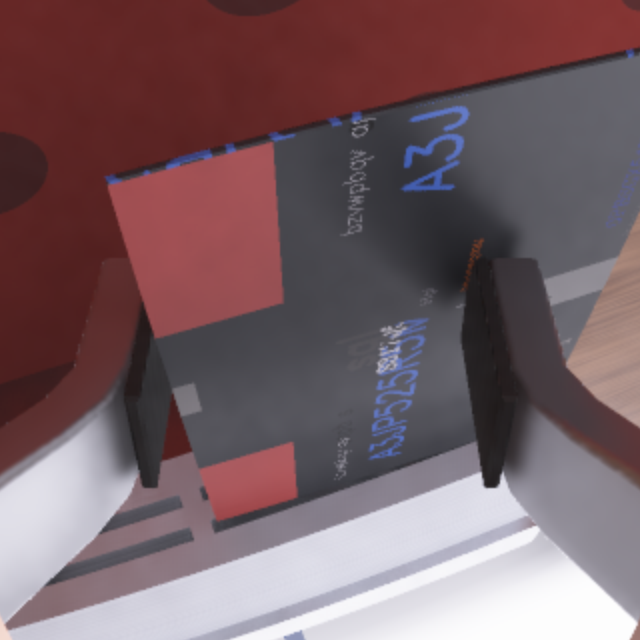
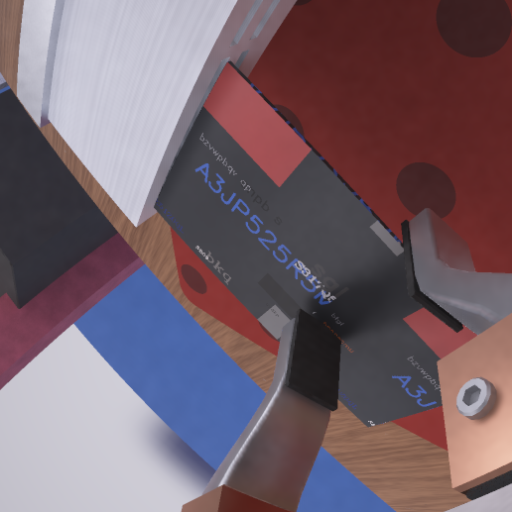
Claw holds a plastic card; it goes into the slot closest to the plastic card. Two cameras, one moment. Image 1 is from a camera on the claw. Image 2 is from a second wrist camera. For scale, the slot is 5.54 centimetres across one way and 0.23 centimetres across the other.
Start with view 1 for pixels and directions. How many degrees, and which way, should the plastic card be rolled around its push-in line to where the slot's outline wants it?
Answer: 2.2° counterclockwise.
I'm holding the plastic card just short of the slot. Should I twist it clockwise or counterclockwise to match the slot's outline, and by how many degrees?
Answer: Counterclockwise, 2.2 degrees.
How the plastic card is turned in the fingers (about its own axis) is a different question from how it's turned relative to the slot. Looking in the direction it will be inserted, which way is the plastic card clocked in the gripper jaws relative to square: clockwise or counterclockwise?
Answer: Counterclockwise
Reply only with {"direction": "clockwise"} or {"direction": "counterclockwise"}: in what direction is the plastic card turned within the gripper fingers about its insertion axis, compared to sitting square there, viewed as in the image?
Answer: {"direction": "counterclockwise"}
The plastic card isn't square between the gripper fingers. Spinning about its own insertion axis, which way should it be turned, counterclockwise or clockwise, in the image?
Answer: clockwise
